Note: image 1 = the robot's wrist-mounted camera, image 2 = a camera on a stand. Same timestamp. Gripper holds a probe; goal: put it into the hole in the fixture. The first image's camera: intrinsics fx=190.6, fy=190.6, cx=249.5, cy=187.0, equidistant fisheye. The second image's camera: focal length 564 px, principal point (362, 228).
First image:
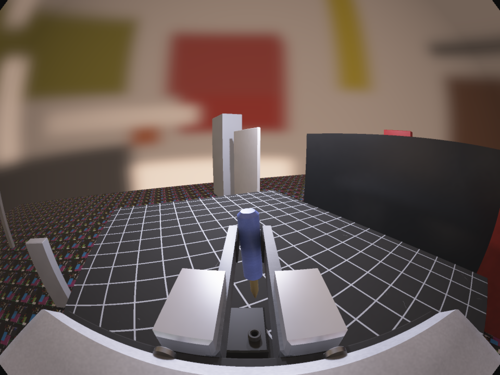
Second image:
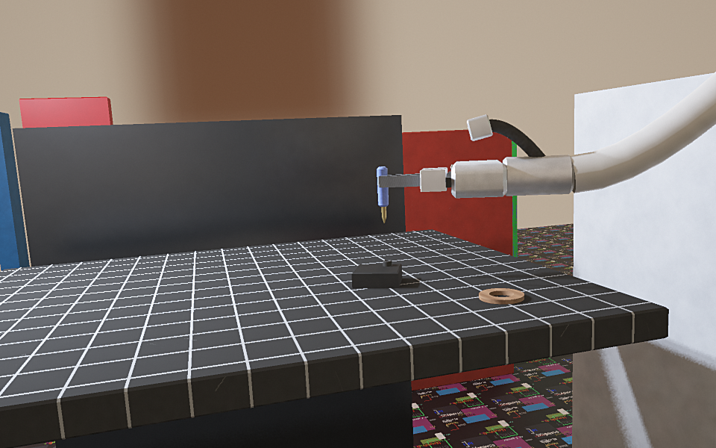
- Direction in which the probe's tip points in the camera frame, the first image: [0.08, 0.97, 0.24]
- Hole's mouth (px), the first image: (254, 333)
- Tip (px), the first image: (255, 297)

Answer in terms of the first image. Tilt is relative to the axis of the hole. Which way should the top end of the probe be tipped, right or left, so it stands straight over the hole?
It should be tipped right.

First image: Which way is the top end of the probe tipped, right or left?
It's tipped left.
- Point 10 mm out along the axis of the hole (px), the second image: (387, 252)
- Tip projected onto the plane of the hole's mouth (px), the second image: (386, 260)
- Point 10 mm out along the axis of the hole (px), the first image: (254, 326)
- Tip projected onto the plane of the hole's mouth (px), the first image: (254, 331)

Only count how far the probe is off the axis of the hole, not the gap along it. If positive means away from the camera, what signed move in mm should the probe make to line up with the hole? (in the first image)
-1.6 mm

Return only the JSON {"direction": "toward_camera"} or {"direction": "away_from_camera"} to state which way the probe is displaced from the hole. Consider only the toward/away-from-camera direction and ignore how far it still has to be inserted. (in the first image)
{"direction": "away_from_camera"}
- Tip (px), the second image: (384, 223)
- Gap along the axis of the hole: 44.3 mm
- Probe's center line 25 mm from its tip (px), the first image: (252, 271)
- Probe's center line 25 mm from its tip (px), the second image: (383, 202)
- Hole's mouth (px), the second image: (387, 260)
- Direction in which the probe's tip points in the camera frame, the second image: [0.05, 0.97, 0.22]

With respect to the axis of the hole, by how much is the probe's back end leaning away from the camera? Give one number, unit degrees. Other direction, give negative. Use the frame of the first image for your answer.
-1
